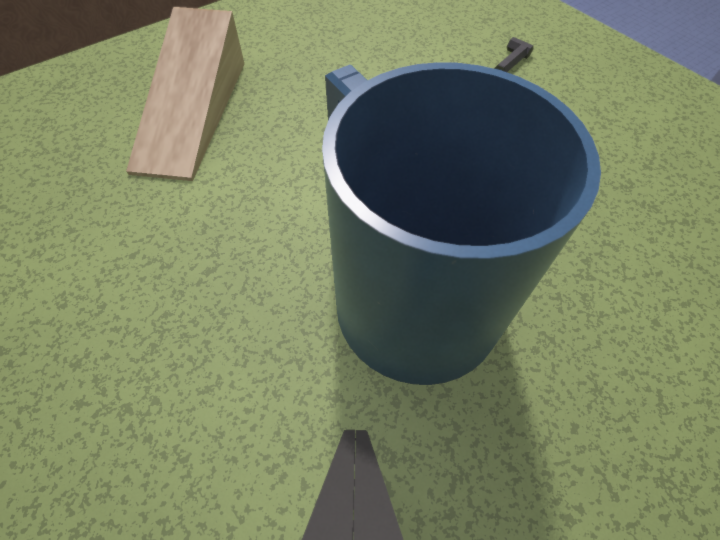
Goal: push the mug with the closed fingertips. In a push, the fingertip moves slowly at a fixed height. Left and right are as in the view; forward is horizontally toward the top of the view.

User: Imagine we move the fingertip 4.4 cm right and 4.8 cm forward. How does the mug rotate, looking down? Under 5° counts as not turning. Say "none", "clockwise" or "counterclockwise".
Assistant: counterclockwise

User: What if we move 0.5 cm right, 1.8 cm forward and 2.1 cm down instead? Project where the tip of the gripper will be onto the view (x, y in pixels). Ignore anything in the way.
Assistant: (368, 396)

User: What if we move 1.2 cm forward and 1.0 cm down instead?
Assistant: (355, 405)
